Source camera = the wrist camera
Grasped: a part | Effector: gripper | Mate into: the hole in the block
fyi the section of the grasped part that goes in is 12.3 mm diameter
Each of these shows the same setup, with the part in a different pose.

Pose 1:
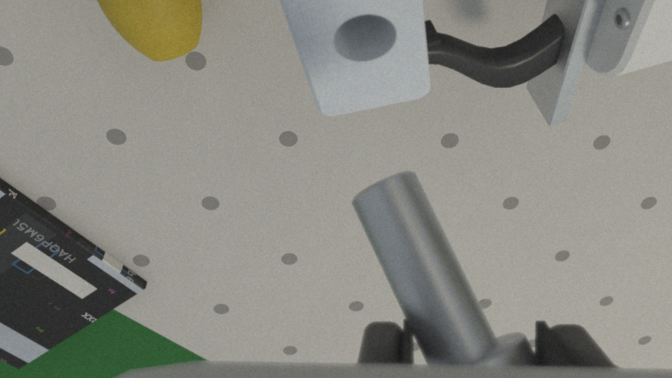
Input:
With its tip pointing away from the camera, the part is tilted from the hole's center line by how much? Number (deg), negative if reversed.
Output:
-22

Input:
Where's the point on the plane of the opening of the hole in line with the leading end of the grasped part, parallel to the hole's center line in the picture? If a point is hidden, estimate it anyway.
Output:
(357, 52)

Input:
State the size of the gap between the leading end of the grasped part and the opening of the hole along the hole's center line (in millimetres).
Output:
31.9 mm

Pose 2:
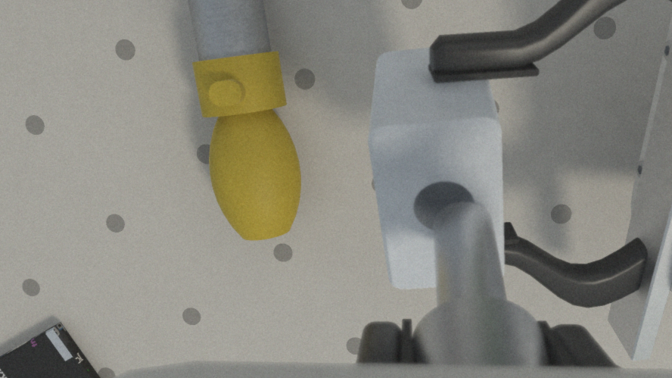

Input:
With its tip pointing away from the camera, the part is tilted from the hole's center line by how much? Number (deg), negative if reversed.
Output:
0

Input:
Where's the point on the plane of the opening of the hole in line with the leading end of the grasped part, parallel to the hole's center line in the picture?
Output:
(462, 223)

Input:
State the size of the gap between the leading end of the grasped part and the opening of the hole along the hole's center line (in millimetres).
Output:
0.5 mm

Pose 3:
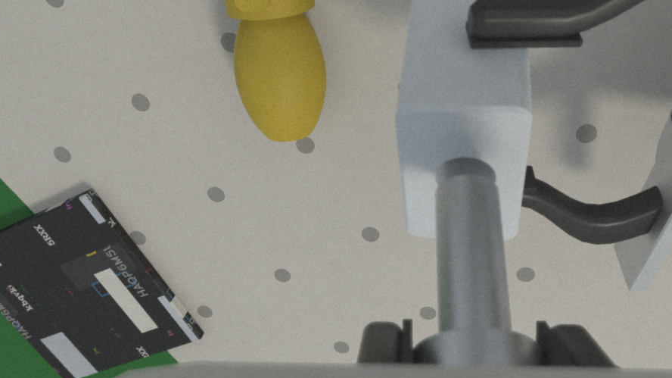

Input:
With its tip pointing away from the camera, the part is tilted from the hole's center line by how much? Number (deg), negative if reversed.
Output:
-5

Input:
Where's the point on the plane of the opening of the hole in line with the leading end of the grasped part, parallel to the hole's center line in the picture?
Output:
(467, 163)

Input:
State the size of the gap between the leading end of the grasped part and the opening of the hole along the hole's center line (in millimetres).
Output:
7.1 mm

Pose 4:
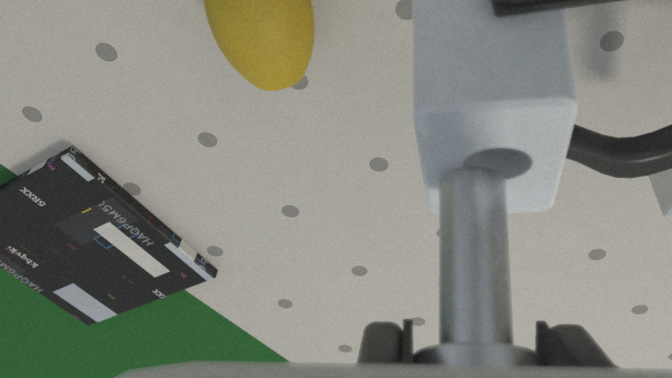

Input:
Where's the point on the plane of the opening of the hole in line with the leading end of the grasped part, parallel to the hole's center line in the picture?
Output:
(472, 179)

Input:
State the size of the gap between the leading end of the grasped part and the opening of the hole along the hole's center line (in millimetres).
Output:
0.2 mm

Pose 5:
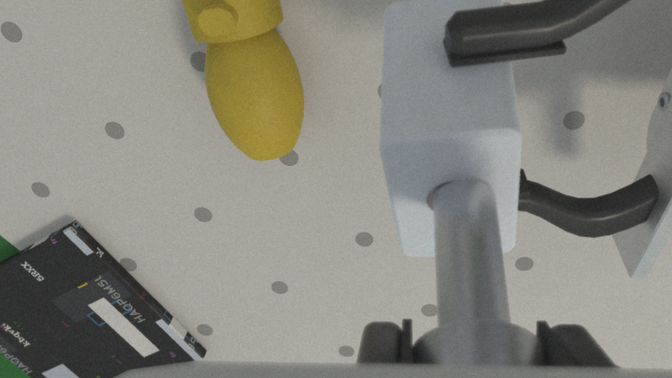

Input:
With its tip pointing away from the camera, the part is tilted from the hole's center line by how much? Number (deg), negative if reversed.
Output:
3

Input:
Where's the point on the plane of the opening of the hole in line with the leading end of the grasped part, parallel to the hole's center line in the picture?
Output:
(464, 196)

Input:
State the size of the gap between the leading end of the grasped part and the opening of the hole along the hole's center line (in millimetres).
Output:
0.5 mm

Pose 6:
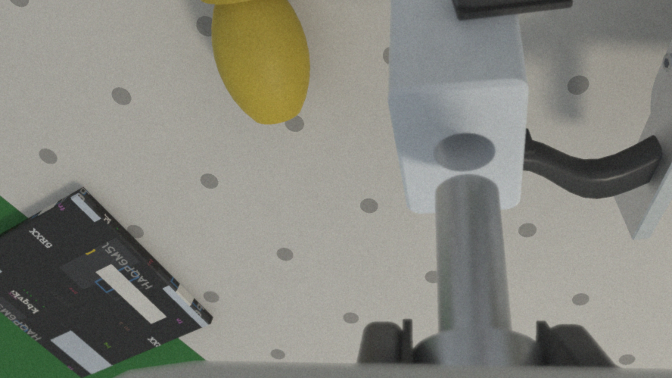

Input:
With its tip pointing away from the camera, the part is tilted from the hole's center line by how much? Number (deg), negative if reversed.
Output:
0

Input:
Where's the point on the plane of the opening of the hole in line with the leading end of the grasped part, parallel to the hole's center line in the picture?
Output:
(464, 152)

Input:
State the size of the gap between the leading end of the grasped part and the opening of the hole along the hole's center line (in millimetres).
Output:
9.5 mm

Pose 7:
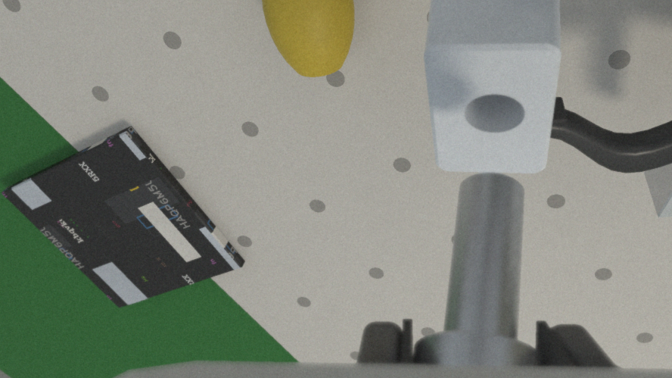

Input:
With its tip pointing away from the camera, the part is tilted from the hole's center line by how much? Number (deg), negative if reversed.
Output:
0

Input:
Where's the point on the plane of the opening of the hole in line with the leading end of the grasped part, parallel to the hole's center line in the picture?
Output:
(495, 109)

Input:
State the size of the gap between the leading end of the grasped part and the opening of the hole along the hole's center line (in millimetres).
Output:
19.6 mm

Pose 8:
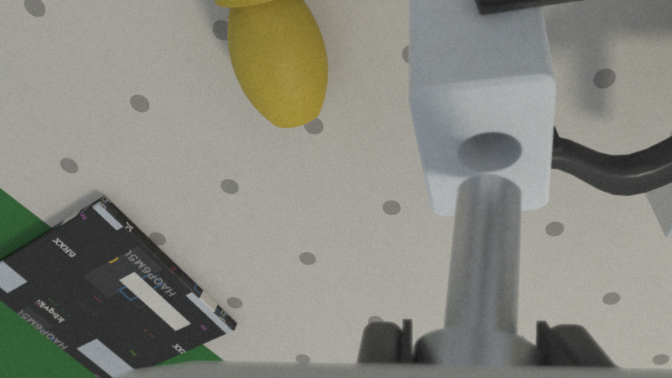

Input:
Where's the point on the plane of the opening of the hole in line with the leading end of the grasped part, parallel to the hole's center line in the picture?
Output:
(486, 163)

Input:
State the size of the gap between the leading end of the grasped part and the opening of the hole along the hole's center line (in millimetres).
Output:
6.8 mm
